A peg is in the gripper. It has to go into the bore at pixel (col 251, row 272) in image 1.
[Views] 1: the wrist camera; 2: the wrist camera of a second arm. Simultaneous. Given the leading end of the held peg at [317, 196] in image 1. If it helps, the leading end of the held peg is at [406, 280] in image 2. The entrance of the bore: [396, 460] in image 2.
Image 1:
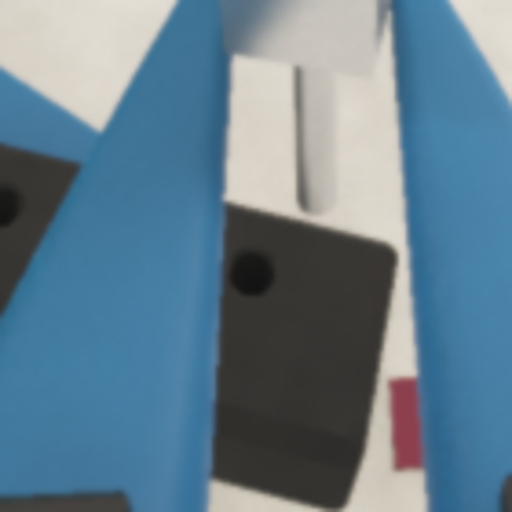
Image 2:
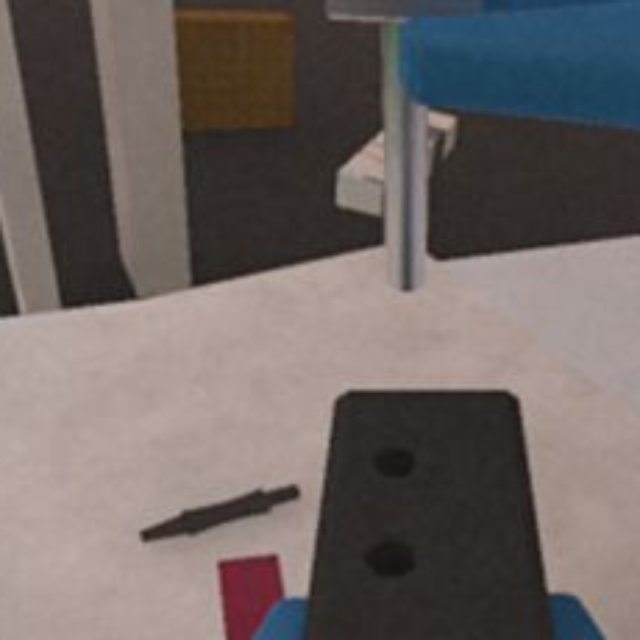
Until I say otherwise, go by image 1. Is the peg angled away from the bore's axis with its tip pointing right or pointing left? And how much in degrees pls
Right, 6°
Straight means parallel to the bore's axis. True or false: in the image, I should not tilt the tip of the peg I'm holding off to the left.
False
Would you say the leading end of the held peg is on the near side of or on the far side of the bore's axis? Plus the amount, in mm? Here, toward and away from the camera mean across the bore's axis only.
Near side, 2.2 mm
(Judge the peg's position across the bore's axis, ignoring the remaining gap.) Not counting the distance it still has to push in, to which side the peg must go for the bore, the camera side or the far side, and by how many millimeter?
To the far side, 2.2 mm.
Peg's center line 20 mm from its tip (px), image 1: [316, 89]
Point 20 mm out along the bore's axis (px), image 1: [264, 186]
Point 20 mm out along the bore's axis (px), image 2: [391, 332]
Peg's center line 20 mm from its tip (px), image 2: [405, 122]
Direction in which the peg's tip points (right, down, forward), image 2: [-0.05, 0.71, 0.70]
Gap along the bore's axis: 23.4 mm
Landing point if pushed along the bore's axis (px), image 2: [409, 430]
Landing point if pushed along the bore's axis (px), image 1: [297, 297]
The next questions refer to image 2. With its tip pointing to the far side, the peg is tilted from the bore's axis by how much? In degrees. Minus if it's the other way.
6
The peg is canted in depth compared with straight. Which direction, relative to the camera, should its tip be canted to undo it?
Toward the camera
